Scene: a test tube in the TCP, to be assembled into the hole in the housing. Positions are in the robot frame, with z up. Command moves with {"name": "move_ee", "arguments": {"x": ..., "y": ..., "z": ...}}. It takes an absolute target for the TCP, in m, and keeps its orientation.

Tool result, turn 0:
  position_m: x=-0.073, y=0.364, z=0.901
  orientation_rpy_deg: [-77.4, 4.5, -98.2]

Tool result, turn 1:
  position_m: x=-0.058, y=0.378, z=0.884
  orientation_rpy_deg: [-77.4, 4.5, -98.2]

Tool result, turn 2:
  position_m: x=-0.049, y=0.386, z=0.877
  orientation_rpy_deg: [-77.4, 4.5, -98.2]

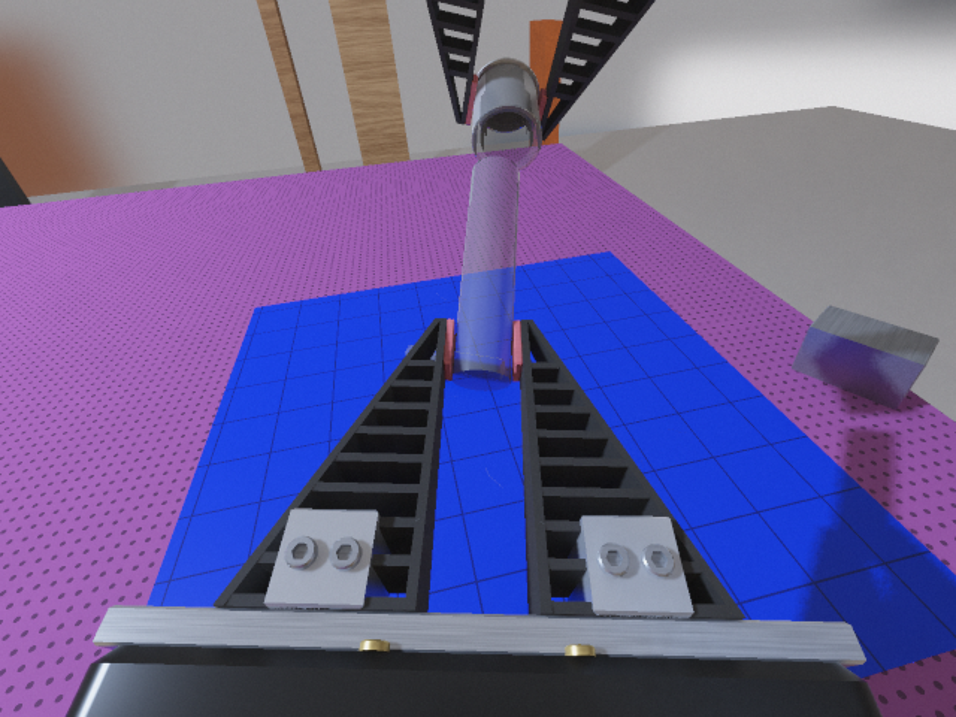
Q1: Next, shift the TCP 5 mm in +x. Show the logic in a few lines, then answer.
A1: Now at x=-0.049, y=0.386, z=0.877
Move by x=0.005, y=0.000, z=0.000
x: -0.049 + 0.005 = -0.044
y: 0.386 + 0.000 = 0.386
z: 0.877 + 0.000 = 0.877
Final answer: {"name": "move_ee", "arguments": {"x": -0.044, "y": 0.386, "z": 0.877}}
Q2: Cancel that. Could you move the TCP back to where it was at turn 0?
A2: {"name": "move_ee", "arguments": {"x": -0.073, "y": 0.364, "z": 0.901}}
